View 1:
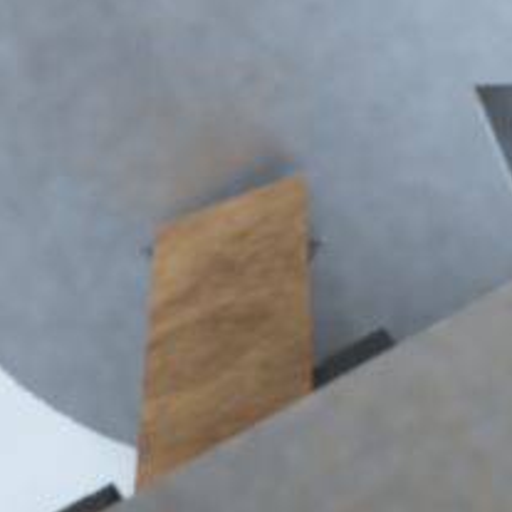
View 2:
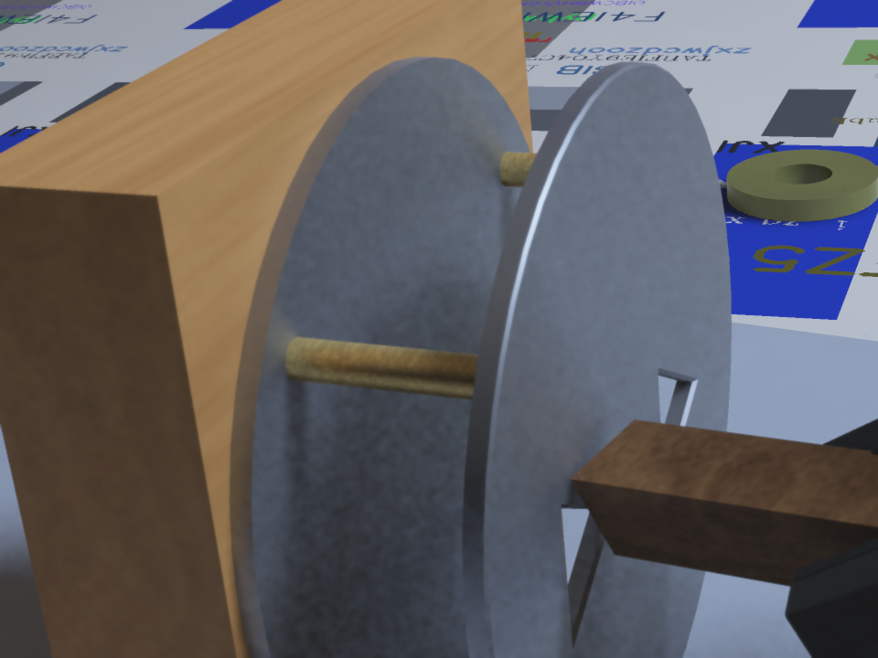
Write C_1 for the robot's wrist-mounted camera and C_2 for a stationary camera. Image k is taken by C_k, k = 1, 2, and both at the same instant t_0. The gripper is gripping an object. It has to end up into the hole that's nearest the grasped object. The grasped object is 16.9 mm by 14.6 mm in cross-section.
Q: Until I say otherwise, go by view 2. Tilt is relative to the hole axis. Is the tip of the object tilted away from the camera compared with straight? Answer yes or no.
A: yes
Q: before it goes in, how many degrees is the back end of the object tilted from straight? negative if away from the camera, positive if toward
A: +8°
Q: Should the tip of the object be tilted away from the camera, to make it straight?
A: No
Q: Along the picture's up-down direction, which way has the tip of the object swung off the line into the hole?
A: Upward
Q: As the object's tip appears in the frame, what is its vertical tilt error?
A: Tip tilted up
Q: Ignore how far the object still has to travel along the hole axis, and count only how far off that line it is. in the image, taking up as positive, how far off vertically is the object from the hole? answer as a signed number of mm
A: +8.6 mm
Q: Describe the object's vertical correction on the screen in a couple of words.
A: Move it down
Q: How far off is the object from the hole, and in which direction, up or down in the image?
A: 8.6 mm up
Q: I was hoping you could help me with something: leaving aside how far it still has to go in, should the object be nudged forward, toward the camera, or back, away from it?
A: forward
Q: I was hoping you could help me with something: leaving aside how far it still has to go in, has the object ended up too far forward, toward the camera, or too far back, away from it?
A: back
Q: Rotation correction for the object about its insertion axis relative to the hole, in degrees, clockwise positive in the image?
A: +28
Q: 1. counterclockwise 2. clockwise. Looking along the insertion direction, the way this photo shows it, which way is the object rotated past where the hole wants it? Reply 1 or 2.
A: 1
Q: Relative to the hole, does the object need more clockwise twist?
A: Yes.
